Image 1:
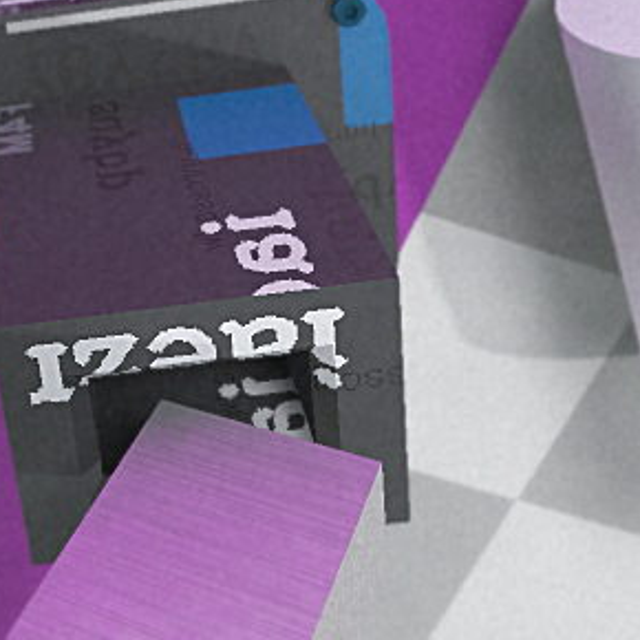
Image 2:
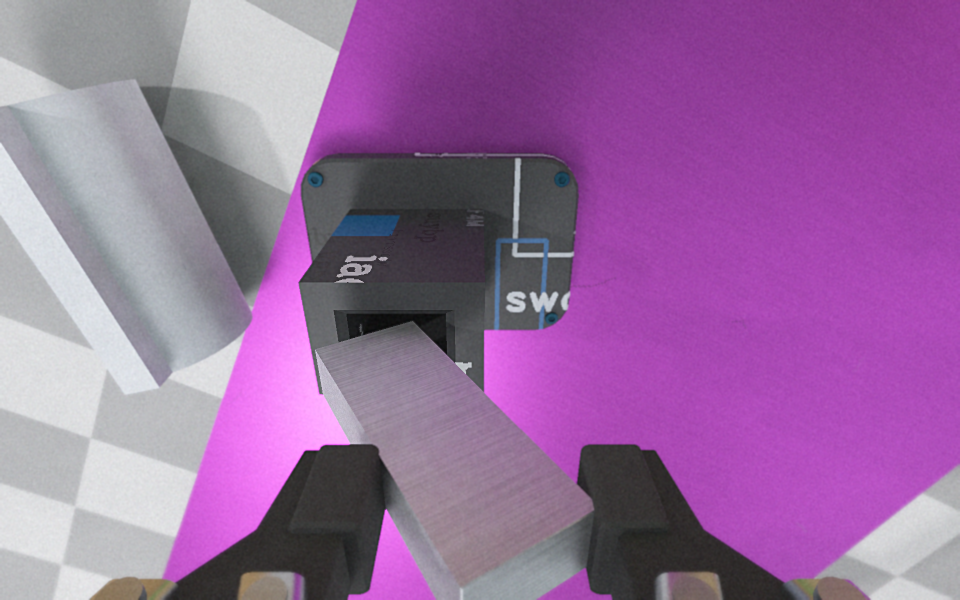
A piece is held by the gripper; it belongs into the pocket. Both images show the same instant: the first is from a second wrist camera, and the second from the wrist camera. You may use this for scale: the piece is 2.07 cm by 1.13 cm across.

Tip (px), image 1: [271, 477]
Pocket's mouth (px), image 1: [206, 429]
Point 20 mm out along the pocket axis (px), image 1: [244, 604]
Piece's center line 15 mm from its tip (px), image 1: [206, 605]
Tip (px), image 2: [368, 357]
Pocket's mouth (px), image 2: [396, 342]
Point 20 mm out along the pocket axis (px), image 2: [381, 400]
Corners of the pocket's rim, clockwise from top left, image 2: [344, 317], [445, 317], [446, 365], [350, 365]
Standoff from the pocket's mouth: 6.6 mm
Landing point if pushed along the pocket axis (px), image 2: [374, 340]
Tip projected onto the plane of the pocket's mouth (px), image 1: [257, 426]
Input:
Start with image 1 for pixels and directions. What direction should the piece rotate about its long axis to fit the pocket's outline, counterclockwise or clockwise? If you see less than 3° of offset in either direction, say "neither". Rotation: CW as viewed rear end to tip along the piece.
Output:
neither
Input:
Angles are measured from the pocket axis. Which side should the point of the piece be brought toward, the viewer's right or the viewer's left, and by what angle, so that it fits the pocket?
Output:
The viewer's left, 32°
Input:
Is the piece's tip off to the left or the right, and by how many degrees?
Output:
The right, 32°
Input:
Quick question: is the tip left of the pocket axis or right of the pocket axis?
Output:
Right
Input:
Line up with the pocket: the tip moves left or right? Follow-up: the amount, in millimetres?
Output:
Left, 4.8 mm
